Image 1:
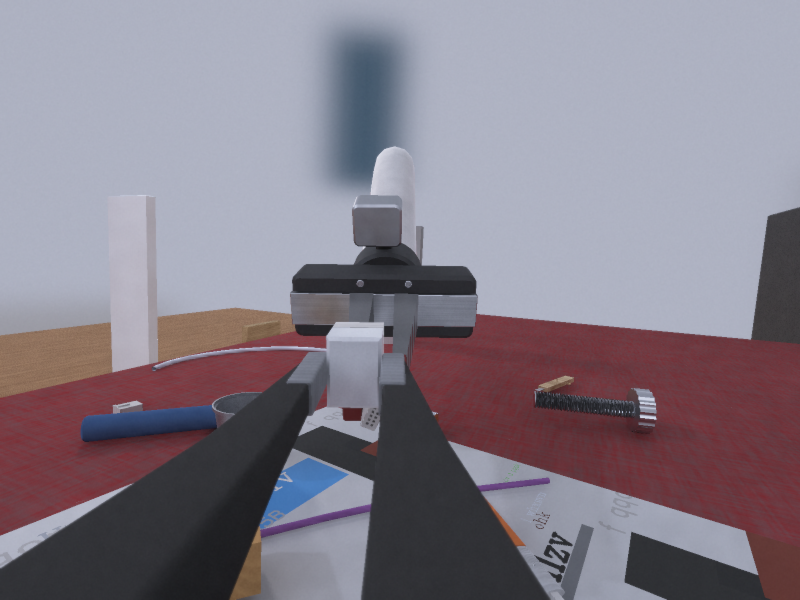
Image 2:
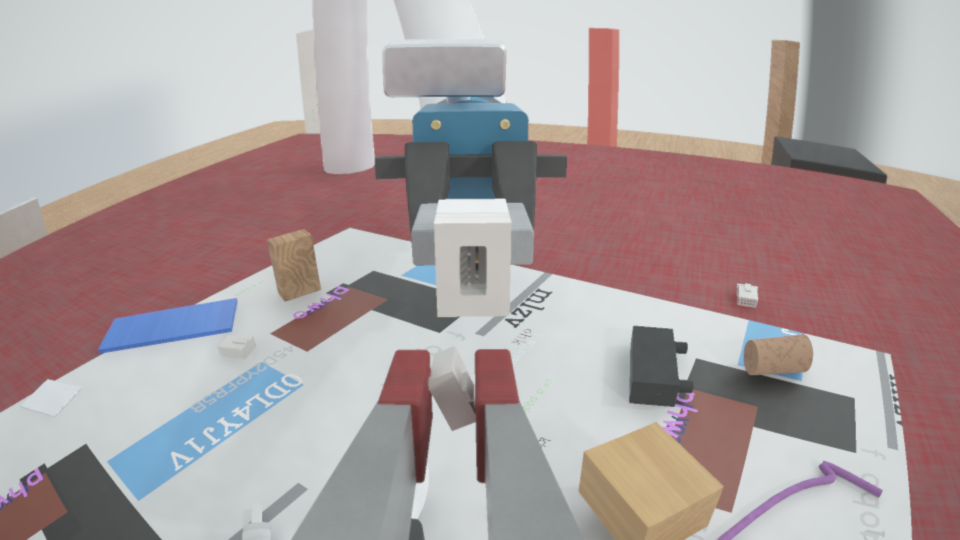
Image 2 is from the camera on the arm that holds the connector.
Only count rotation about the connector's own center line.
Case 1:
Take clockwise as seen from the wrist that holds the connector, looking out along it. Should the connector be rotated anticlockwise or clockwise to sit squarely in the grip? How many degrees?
Clockwise, 23.6 deg
